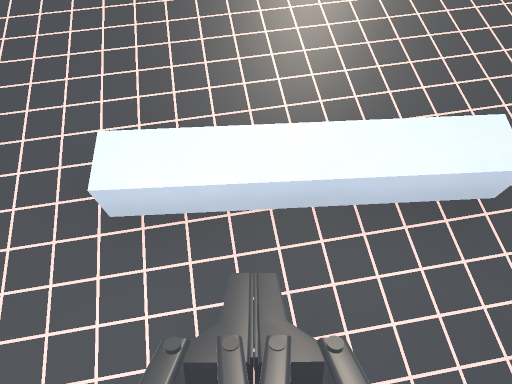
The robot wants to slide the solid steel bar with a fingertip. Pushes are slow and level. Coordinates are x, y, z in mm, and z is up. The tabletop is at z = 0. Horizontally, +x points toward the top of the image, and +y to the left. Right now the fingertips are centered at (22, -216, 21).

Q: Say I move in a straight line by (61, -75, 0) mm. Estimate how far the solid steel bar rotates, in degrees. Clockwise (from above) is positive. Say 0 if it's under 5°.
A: -12

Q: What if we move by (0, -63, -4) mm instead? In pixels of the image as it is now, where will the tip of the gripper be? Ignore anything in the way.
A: (429, 290)

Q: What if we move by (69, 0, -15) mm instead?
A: (254, 147)
